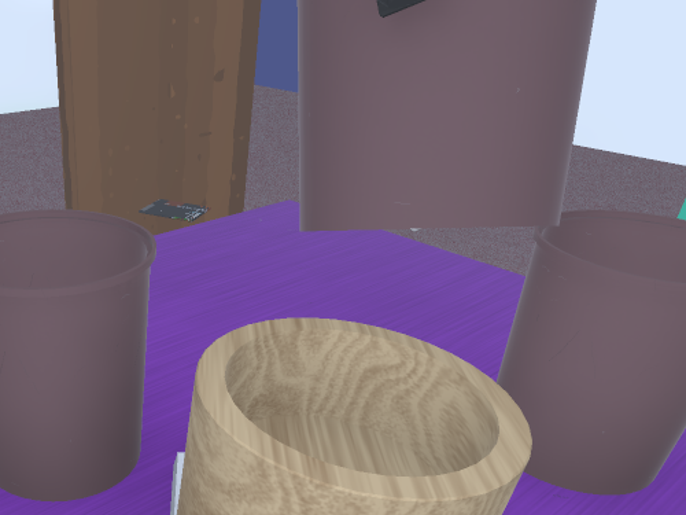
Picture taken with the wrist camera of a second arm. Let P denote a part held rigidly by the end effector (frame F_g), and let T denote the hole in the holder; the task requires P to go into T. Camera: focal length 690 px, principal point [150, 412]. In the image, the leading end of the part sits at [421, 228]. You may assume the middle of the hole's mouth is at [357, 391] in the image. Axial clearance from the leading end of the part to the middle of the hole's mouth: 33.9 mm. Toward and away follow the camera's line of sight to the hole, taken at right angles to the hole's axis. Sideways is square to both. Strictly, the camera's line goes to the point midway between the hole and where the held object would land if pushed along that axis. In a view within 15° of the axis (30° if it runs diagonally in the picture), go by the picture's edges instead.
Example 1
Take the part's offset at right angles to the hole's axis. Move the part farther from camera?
No
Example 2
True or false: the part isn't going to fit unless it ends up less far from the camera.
True
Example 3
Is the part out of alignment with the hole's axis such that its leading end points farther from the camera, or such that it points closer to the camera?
closer
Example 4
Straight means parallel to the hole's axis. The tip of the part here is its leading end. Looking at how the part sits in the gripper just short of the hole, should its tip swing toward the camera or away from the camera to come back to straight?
Its tip should swing 16° away from the camera.
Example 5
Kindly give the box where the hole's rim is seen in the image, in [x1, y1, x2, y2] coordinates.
[225, 328, 499, 476]
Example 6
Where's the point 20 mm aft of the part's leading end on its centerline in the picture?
[428, 129]
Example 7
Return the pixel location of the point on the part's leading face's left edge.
[301, 231]
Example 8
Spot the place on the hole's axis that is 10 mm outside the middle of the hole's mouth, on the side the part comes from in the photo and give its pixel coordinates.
[369, 352]
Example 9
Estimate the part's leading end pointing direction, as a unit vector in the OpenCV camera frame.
[0.02, 0.97, 0.25]
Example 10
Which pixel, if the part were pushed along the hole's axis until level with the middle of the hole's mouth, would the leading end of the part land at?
[380, 364]
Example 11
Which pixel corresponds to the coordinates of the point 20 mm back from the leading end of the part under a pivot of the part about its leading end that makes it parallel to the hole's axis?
[451, 130]
